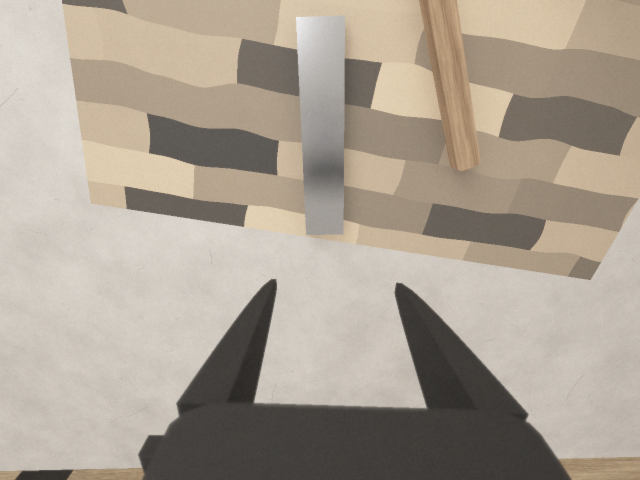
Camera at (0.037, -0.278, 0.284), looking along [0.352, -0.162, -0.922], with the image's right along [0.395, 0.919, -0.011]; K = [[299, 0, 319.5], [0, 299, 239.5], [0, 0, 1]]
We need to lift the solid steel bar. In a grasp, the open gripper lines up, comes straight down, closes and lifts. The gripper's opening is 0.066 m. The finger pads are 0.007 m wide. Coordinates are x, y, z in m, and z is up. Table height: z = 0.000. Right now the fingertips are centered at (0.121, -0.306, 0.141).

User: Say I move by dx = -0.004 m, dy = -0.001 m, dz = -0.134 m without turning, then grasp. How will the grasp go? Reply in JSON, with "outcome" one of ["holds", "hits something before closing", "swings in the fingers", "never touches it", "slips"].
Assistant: {"outcome": "swings in the fingers"}
